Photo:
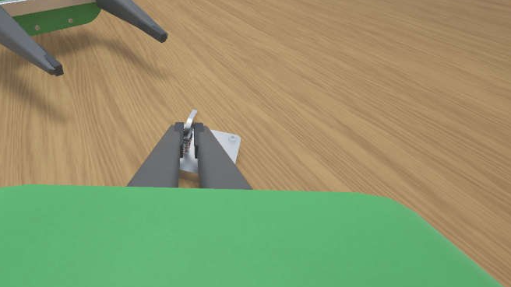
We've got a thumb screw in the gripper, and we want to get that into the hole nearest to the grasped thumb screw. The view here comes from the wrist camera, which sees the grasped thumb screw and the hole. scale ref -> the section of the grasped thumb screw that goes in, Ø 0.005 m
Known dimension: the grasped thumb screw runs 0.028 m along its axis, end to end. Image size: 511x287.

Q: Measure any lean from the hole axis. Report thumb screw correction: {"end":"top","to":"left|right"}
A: {"end":"top","to":"left"}
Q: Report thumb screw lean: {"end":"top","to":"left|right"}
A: {"end":"top","to":"right"}
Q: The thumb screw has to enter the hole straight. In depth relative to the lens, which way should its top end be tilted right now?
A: Toward the lens
